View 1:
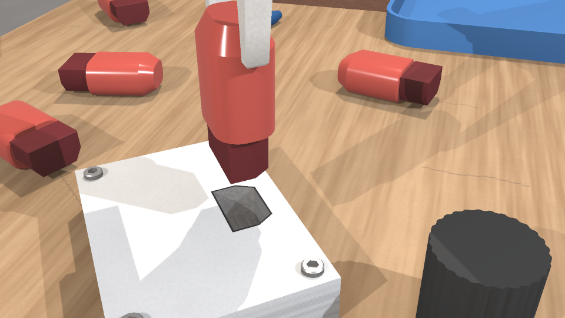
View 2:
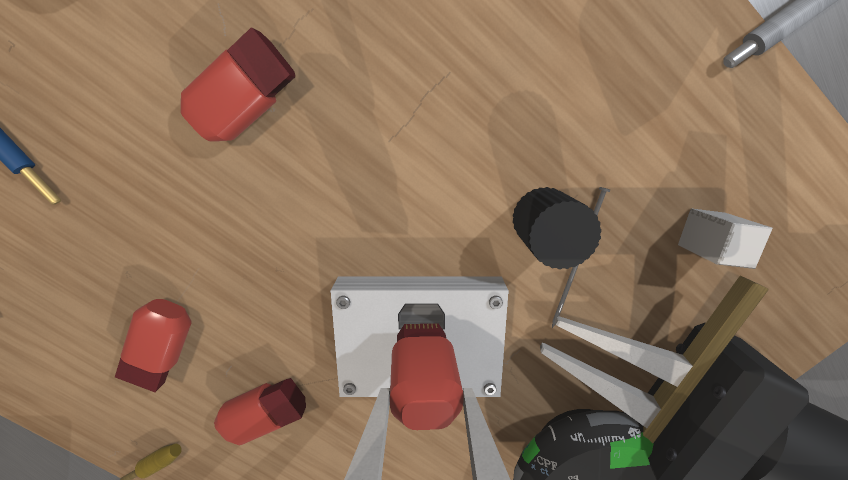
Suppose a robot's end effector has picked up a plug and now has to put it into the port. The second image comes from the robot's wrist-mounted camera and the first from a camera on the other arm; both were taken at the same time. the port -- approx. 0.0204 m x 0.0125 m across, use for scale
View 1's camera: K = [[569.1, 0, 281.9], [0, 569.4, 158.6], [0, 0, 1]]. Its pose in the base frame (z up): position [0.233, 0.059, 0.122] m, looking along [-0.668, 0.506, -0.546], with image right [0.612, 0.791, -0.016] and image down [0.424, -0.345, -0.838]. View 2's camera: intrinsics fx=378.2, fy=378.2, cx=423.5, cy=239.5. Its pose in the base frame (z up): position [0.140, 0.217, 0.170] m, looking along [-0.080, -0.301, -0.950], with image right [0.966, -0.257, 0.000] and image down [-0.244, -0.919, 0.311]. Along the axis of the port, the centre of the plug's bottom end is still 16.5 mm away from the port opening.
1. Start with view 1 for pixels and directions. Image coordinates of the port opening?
[242, 205]

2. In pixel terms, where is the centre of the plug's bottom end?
[239, 159]

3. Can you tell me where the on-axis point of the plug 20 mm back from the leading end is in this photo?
[236, 99]

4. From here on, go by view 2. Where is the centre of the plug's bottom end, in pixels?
[421, 336]

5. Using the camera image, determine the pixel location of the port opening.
[421, 316]

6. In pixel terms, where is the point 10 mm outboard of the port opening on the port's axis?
[421, 328]

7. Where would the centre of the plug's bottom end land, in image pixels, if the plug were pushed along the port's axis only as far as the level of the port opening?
[421, 316]

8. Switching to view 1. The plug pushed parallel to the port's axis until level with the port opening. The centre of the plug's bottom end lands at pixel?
[242, 205]

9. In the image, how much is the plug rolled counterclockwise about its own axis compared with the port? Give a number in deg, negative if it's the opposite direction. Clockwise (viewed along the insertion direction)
0

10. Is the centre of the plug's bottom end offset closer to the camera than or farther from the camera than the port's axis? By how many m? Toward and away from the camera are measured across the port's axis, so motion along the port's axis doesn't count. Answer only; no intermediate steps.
0.0000 m

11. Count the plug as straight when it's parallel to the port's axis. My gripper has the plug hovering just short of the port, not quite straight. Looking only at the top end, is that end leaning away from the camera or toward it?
Toward the camera.

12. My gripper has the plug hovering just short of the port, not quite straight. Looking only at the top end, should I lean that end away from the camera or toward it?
Away from the camera.

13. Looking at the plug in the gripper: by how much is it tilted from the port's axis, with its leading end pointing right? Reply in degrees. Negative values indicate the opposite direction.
-1
